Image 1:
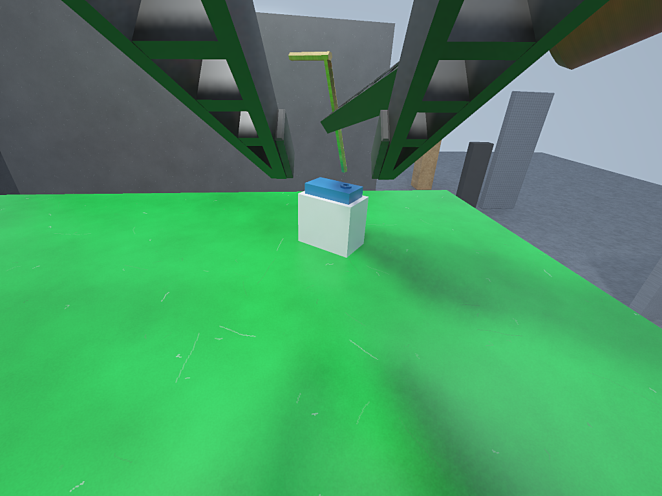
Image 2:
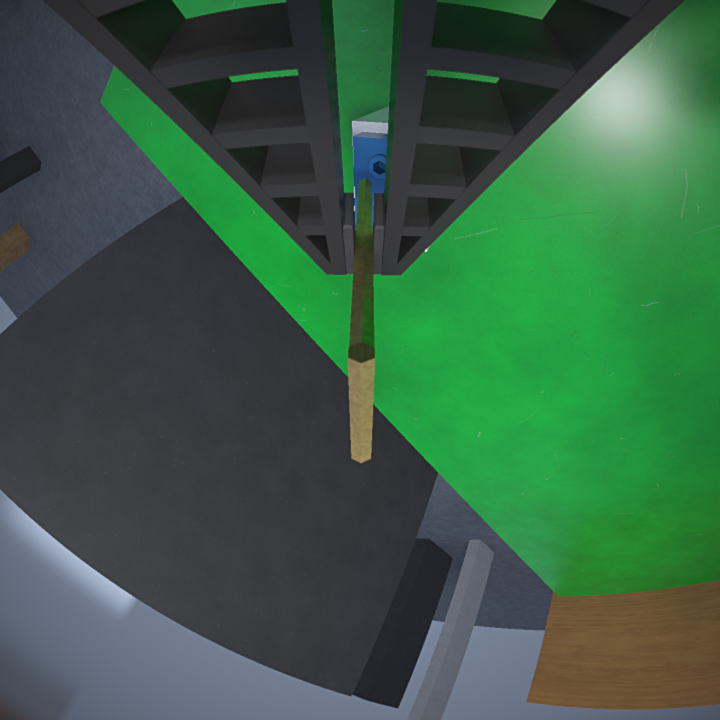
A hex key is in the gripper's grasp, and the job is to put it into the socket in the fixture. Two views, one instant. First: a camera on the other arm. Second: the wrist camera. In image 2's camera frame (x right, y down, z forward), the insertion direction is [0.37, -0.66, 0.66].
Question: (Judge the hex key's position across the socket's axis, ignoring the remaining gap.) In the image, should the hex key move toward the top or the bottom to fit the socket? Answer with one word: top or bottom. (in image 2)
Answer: top
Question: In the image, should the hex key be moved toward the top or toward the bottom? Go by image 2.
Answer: Top
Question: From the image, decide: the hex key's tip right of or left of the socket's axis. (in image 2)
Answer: Left
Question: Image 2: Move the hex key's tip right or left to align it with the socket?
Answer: Right
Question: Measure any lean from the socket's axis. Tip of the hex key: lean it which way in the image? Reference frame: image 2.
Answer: Right
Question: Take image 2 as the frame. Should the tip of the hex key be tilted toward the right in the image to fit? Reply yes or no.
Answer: yes
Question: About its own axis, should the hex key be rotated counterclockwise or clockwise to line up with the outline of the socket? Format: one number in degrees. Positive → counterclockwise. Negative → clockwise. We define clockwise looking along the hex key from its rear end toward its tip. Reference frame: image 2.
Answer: 1
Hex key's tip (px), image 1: x=344, y=171
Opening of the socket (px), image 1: x=346, y=184
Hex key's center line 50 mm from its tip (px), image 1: x=335, y=110
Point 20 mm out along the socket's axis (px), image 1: x=347, y=160
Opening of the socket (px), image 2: x=379, y=167
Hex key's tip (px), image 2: x=365, y=184
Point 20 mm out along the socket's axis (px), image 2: x=358, y=184
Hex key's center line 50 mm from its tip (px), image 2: x=363, y=257
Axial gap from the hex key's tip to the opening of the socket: 10.8 mm
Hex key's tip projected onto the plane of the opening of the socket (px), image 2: x=376, y=175
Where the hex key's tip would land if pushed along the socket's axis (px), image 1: x=343, y=183
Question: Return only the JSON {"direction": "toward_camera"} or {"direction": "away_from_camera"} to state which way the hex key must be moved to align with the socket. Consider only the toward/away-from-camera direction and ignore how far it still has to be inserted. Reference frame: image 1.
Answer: {"direction": "toward_camera"}
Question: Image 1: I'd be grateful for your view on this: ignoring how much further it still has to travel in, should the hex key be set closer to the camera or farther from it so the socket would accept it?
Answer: closer
